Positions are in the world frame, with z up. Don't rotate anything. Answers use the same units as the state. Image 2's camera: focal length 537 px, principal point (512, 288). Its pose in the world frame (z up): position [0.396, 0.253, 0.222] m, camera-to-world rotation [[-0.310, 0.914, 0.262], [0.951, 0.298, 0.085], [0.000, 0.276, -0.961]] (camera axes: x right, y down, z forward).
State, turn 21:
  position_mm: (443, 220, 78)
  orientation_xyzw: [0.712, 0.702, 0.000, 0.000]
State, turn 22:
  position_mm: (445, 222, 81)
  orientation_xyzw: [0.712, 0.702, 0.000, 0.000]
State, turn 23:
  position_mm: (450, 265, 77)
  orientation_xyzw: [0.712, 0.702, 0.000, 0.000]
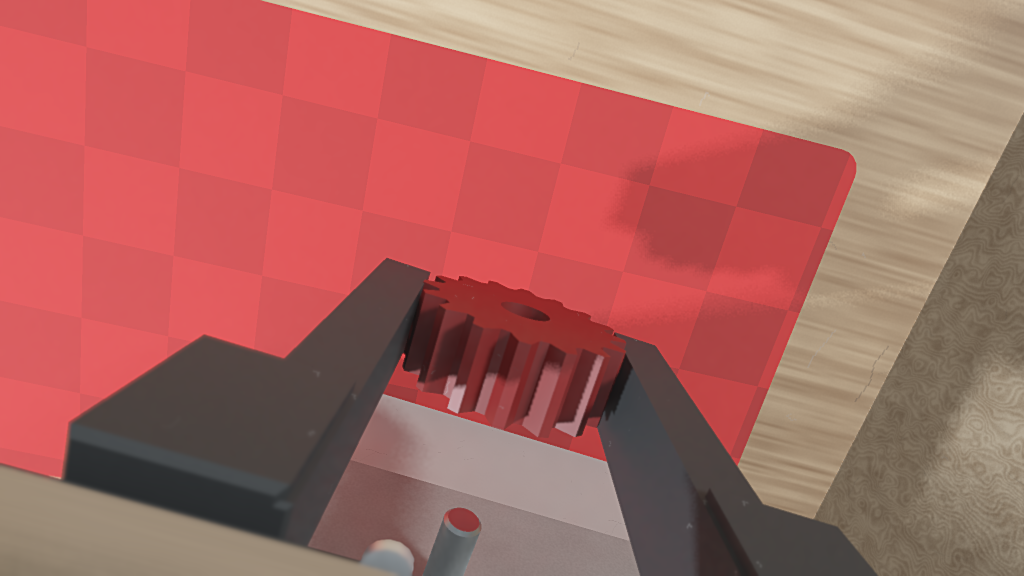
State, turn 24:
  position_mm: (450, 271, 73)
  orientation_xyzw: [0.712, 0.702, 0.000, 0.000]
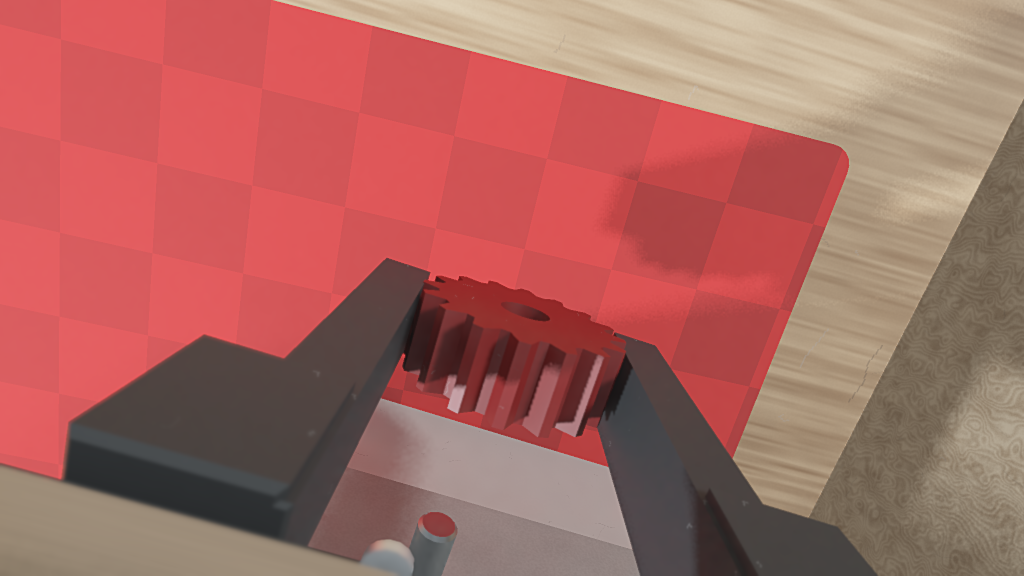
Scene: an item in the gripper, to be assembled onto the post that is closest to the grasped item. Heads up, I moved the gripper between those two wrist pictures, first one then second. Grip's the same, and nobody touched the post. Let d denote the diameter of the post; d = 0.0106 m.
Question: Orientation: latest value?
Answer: [0.712, 0.702, 0.000, 0.000]
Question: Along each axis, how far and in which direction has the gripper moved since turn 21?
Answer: (7, 51, -5)
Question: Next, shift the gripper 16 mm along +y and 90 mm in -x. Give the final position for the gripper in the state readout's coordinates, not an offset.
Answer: (360, 287, 73)
